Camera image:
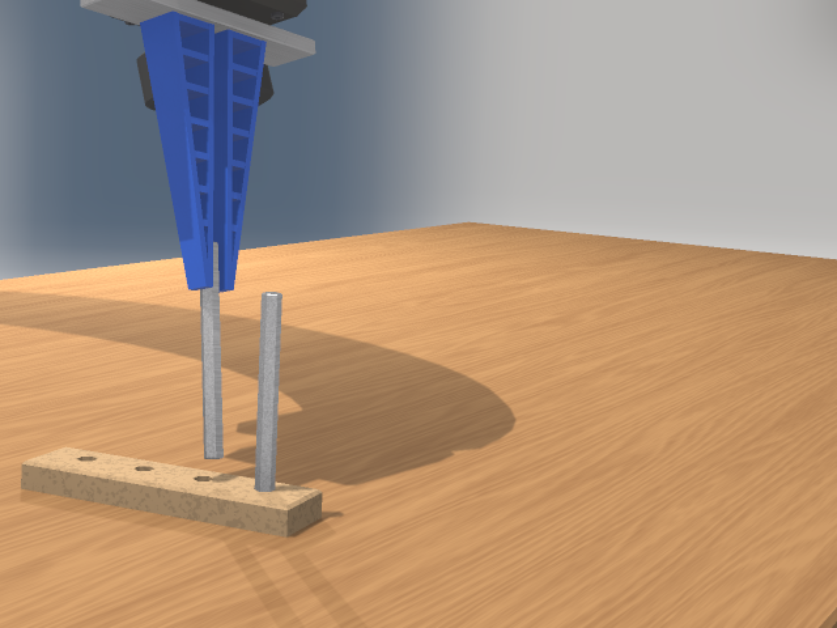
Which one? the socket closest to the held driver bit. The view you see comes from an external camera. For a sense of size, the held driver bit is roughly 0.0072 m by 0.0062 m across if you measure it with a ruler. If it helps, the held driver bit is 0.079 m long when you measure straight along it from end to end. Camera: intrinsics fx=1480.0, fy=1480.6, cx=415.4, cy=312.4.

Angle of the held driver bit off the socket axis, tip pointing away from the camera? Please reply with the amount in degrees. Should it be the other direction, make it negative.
-18

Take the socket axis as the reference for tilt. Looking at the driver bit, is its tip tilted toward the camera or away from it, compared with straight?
toward

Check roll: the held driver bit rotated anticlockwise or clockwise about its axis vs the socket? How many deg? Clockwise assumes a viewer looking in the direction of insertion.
Can't tell exactly from this view: probably between 41 degrees clockwise and 11 degrees clockwise. I'd look again from closer, or from another side.

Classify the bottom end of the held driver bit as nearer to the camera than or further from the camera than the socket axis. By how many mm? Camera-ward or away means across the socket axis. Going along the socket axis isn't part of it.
Nearer, 1.9 mm

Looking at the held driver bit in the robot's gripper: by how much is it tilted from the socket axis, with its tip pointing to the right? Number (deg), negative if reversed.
3

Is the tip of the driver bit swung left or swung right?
It's swung right.
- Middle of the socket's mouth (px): x=203, y=478
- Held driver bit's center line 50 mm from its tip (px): x=210, y=320
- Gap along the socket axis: 7.9 mm
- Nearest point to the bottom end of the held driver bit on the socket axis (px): x=204, y=457
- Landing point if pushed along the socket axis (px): x=213, y=480
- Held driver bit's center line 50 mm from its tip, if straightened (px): x=218, y=320
